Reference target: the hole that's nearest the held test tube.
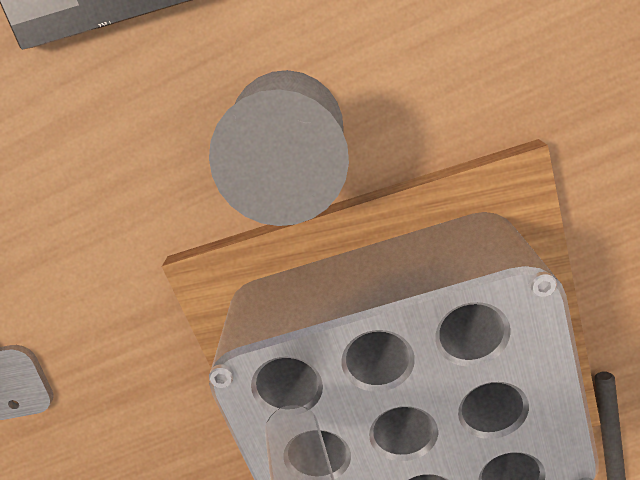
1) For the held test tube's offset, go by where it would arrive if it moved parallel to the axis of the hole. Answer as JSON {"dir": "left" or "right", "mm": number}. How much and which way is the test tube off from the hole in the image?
{"dir": "right", "mm": 2}

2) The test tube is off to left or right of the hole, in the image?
Right

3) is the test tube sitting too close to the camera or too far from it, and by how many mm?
too far from the camera, 3 mm

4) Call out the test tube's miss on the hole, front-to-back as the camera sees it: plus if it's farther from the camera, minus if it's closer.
+3 mm

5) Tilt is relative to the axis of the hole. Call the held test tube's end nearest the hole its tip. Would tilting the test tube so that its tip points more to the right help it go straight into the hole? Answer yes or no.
yes

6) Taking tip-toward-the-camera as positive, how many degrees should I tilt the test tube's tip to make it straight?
10 degrees

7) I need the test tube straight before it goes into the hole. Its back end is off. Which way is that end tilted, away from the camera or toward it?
Toward the camera.
